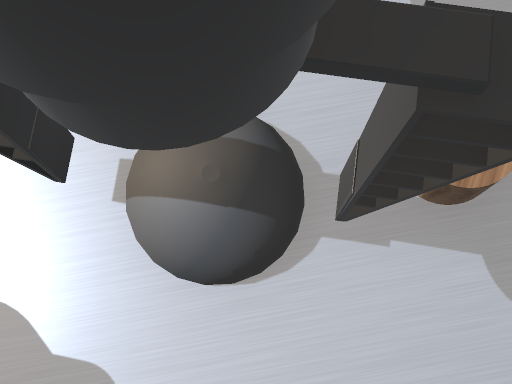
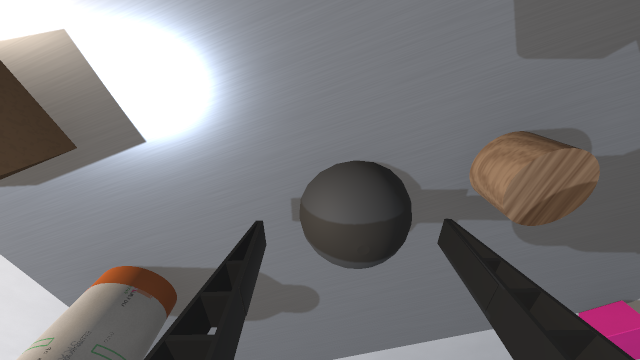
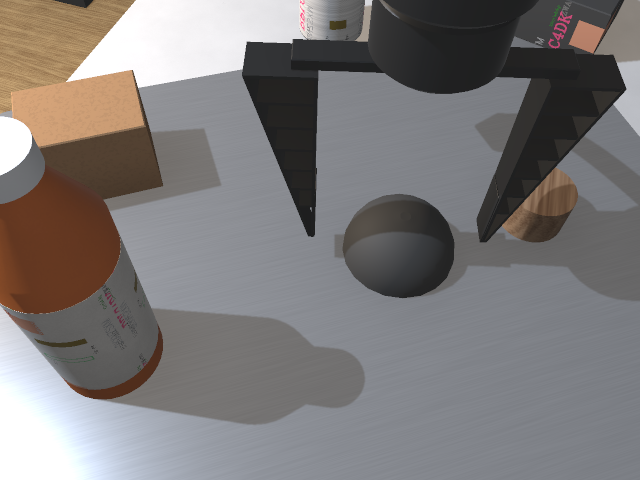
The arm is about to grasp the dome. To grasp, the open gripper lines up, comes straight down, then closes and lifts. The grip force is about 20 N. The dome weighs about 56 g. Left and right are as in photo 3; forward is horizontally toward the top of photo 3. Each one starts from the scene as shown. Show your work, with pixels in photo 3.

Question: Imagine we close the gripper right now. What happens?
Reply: Open fingertips: [315, 225] and [477, 230]
Their height above the table: 2.2 cm
Way in: clear.
The fingers overlap it by 1.3 cm from their tips.
They meet a corner or a slope.
That's too steep for friction to hold.
Answer: It slips out of the fingers as they lift.

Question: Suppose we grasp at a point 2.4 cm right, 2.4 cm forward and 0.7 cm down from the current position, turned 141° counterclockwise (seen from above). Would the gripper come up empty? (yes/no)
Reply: Open fingertips: [368, 165] and [496, 246]
Their height above the table: 1.5 cm
Way in: clear.
The fingers overlap it by 1.1 cm from their tips.
They meet a corner or a slope.
That's too steep for friction to hold.
Answer: yes
